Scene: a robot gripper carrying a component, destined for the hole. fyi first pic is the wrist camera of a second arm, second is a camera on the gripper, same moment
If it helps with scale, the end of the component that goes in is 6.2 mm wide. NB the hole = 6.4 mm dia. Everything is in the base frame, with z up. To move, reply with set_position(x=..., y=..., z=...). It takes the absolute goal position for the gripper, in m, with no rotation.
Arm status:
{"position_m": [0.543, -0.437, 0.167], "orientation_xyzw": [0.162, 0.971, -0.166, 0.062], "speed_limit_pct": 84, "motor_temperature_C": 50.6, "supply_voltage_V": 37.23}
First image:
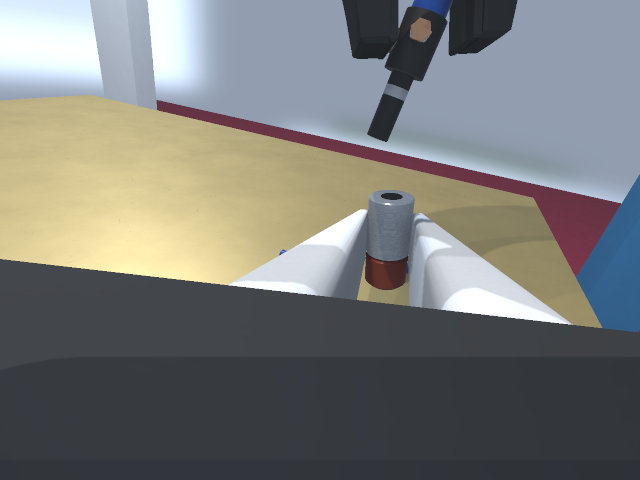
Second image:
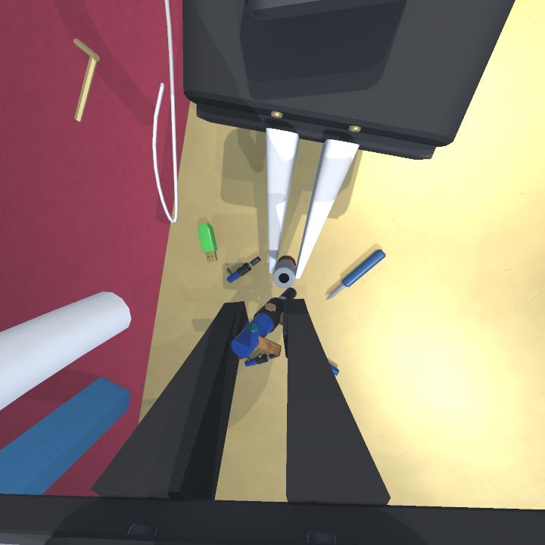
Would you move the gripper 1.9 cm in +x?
set_position(x=0.562, y=-0.437, z=0.167)

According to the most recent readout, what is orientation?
[0.162, 0.971, -0.166, 0.062]
